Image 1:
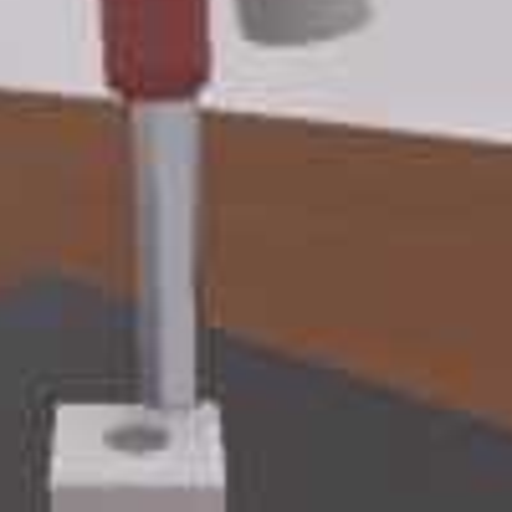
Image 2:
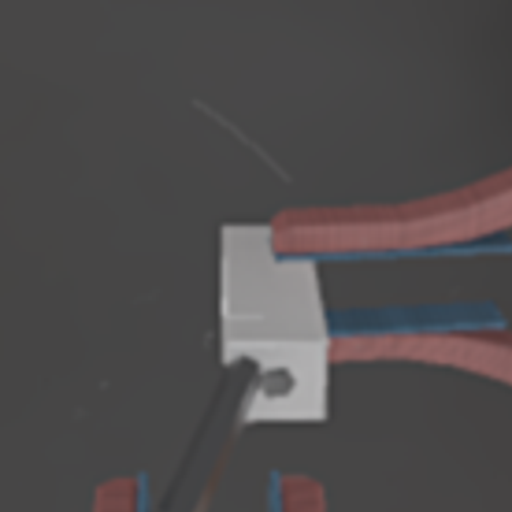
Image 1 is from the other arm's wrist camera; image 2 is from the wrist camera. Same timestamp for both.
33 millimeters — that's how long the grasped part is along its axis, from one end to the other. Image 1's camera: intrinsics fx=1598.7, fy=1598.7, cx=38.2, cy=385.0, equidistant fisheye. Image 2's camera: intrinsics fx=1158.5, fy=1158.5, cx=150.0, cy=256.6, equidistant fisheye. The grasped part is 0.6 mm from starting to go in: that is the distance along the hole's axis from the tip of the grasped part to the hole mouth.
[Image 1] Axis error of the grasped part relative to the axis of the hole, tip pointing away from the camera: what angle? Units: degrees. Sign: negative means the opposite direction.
-16
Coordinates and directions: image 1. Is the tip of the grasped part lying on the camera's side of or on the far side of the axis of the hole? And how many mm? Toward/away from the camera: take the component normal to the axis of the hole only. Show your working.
Image 1: tip at (173, 406), hole at (137, 438)
Image 2: tip at (246, 369), hole at (276, 383)
Let g be the gap along the axis, d the offset away from image 1's camera, and s the offset to the right in image 1
s ≈ 2.4 mm
In image 1 it looks 2.2 mm out along the axis: 0.9 g + 0.44 d - 0.01 s = 2.2
In image 2 it looks -3.4 mm across the axis (right is positive): -0.99 d + 0.12 s = -3.4
Solving: g = 0.6 mm, d = 3.7 mm
Answer: 3.7 mm to the far side
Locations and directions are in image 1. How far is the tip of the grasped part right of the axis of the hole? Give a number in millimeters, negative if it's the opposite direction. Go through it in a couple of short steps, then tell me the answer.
Tip at (173, 406), hole at (137, 438)
Gap along the axis ≈ 0.6 mm
Pushed straight in, it lands at (173, 414)
Its miss has a component of 35.5 px right
Scale that way ≈ 14.81 px/mm
Offset = 35.5 / 14.81 = 2.4 mm
Answer: 2.4
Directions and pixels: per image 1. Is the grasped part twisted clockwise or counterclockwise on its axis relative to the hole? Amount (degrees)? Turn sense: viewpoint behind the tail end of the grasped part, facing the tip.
20 degrees clockwise
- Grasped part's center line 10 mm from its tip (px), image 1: (170, 260)
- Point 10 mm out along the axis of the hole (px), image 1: (136, 298)
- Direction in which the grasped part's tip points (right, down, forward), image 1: [0.03, 0.99, 0.15]
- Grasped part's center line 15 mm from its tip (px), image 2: (213, 442)
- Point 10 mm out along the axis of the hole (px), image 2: (282, 431)
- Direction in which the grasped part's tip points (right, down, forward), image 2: [0.30, -0.45, 0.84]
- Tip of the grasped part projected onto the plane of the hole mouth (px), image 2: (246, 366)
